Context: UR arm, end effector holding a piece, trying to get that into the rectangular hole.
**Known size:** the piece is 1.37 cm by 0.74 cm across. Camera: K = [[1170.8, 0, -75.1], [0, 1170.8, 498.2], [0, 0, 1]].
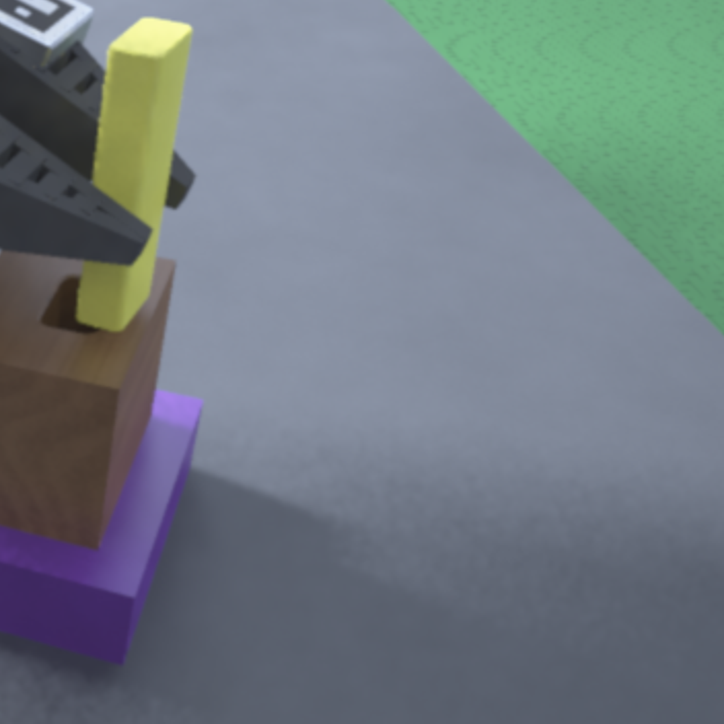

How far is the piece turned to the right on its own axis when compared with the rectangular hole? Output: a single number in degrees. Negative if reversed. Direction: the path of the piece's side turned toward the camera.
-7
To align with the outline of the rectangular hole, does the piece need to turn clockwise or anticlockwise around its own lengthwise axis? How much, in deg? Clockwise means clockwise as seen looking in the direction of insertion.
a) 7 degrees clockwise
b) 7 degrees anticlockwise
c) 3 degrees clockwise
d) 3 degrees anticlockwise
b
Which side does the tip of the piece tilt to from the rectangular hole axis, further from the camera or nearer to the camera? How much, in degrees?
2 degrees nearer
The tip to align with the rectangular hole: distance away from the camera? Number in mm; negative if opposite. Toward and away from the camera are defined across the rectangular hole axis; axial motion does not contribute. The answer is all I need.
3.5
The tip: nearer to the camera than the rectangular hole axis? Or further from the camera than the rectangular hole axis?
nearer
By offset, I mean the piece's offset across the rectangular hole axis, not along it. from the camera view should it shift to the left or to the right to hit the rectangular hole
to the left
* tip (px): [113, 307]
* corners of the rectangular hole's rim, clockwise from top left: [64, 273], [120, 283], [94, 334], [36, 322]
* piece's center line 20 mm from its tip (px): [130, 183]
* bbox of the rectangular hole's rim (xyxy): [36, 273, 120, 334]
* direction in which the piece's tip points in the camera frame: [-0.02, 0.76, 0.64]
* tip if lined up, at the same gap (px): [80, 292]
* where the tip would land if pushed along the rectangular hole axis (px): [111, 318]
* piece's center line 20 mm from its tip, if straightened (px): [128, 185]
